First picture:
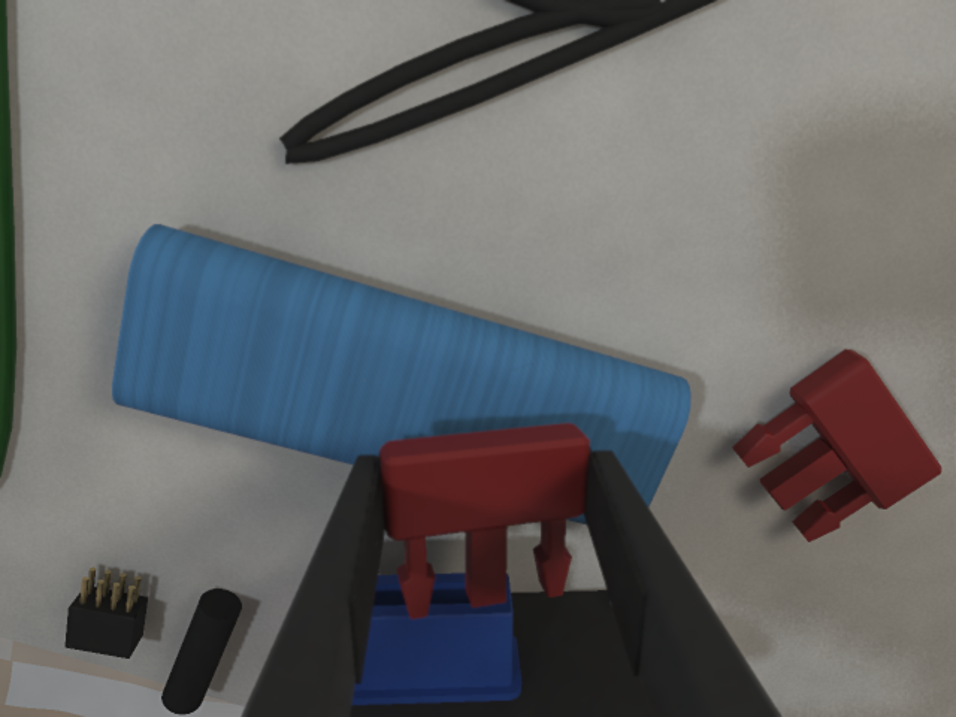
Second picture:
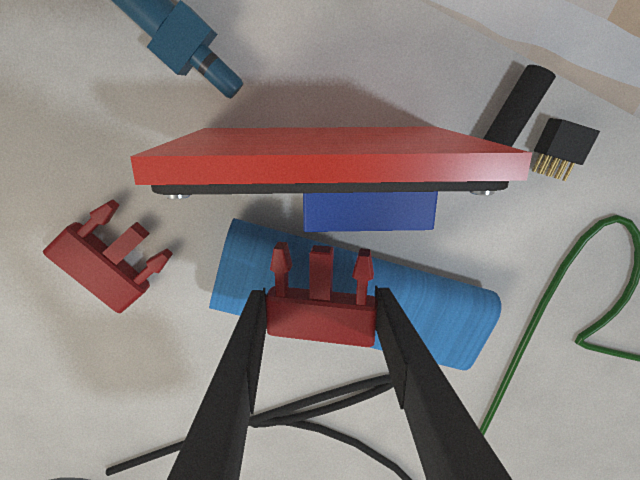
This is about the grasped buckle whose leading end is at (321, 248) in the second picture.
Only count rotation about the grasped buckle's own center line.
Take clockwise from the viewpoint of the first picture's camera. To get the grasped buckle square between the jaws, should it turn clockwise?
Yes
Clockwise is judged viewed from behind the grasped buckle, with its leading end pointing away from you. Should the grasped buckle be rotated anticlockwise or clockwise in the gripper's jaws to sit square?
Clockwise
